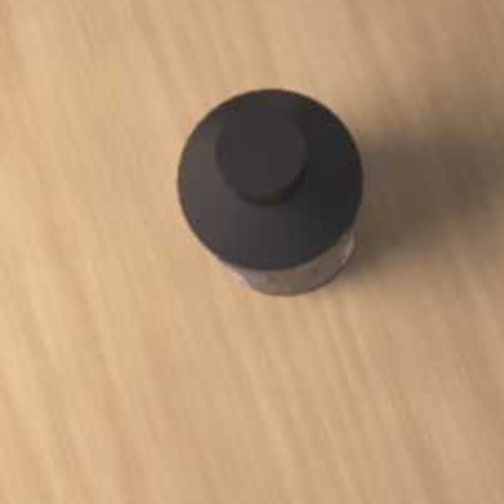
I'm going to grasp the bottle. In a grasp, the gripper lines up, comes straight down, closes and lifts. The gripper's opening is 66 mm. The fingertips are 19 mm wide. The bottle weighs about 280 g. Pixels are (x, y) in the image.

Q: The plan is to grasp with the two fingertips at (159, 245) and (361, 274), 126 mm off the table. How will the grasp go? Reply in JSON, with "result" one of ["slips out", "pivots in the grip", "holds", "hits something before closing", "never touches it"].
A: {"result": "never touches it"}
